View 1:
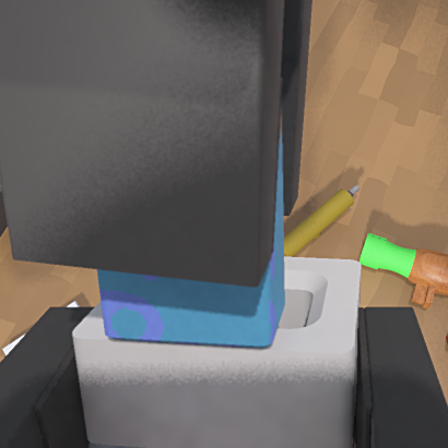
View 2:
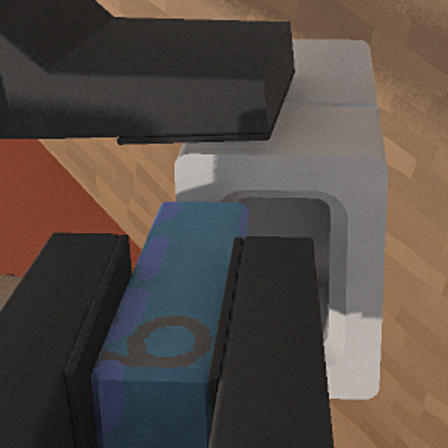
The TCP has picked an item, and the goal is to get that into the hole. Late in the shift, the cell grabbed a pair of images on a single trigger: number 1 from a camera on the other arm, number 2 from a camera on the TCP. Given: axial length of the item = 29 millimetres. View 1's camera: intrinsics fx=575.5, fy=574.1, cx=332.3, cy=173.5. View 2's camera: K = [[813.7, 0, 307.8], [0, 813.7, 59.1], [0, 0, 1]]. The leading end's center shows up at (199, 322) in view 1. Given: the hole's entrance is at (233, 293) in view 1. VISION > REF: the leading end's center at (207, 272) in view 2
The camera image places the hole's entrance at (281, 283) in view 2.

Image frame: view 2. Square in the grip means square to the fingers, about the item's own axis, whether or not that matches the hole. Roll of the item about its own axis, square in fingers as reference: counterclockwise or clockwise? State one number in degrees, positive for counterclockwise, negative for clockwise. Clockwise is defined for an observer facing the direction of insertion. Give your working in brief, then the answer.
Across its leading end, its midline runs from (170, 271) to (243, 272)
Square in the fingers, that would run from (170, 271) to (243, 272)
So it's rolled about 0°
So: 0
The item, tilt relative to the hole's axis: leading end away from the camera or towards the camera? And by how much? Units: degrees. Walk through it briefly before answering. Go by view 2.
If it were straight, the item would be seen about 34° from end-on
It's seen about 34° from end-on
Its rear end leans 34 - 34 = 0°
So: 0°
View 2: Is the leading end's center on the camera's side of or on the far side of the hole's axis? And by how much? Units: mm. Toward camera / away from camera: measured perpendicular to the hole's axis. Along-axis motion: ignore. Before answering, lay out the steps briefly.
View 2: leading end at (207, 272), hole at (281, 283)
View 1: leading end at (199, 322), hole at (233, 293)
Let g be the gap along the axis, d the offset away from view 2's camera, and s the offset to the right in view 2
s ≈ -8.8 mm
In view 2 it looks -0.4 mm out along the axis: 0.56 g + 0.82 d + 0.07 s = -0.4
In view 1 it looks -3.1 mm out along the axis: 0.88 g - 0.21 d + 0.43 s = -3.1
Solving: g = 0.7 mm, d = -0.2 mm
So: Camera's side, 0.2 mm
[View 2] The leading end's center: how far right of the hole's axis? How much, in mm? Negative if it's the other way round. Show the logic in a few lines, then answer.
Leading end at (207, 272), hole at (281, 283)
Gap along the axis ≈ 0.8 mm
Pushed straight in, it lands at (208, 268)
Its miss has a component of 74.9 px left
Scale that way ≈ 8.48 px/mm
Offset = 74.9 / 8.48 = 8.8 mm
So: -8.8
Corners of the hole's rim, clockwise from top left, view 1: (173, 270), (314, 277), (303, 320), (141, 311)
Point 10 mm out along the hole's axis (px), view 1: (230, 224)
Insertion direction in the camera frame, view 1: [-0.01, 0.96, 0.30]
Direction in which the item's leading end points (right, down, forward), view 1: [-0.01, 0.95, 0.30]
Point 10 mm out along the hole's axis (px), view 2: (276, 337)
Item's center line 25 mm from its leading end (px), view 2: (165, 434)
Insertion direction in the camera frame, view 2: [0.03, -0.32, 0.95]
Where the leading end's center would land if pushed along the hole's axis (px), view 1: (200, 328)
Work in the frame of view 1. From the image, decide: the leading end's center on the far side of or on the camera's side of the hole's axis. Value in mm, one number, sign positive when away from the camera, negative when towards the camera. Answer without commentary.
-7.7
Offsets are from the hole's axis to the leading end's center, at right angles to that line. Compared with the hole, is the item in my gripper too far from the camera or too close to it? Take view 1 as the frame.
It's too close to the camera.
